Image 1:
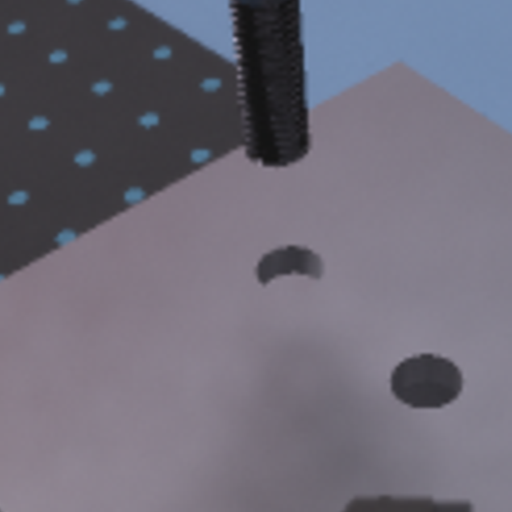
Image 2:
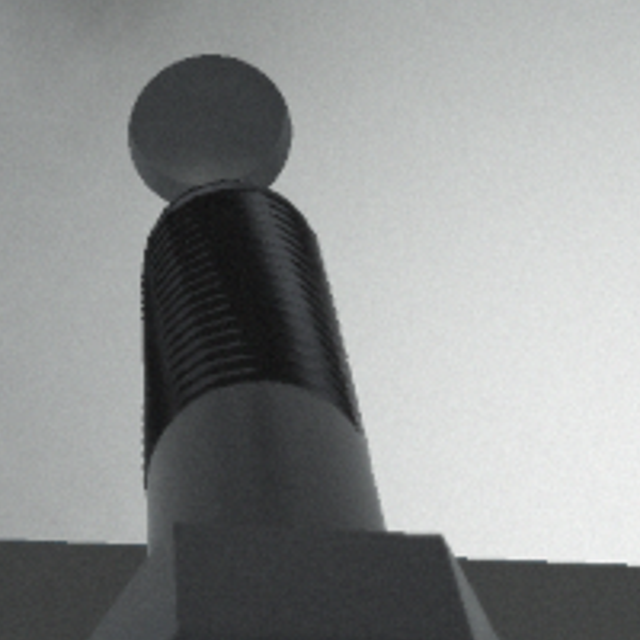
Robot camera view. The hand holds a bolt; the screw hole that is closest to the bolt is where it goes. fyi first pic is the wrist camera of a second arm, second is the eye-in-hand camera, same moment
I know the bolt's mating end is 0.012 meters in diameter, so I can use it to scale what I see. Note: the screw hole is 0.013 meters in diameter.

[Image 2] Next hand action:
It's lined up and straight, so slide it straight in.
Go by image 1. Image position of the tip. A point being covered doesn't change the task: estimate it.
(277, 147)
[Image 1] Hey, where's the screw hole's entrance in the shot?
(289, 269)
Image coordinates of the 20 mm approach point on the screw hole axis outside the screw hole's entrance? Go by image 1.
(282, 190)
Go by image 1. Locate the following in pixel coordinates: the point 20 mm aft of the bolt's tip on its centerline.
(269, 56)
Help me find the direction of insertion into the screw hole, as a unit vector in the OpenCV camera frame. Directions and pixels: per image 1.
[0.01, 0.72, 0.69]
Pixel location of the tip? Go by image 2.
(231, 262)
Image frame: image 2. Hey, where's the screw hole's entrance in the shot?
(209, 134)
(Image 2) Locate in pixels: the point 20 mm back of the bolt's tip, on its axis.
(246, 379)
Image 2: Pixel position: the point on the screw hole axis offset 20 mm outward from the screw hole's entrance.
(221, 214)
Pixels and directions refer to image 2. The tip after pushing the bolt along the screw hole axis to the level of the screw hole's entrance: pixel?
(212, 135)
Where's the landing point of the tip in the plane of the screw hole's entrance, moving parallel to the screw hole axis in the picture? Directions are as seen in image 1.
(288, 269)
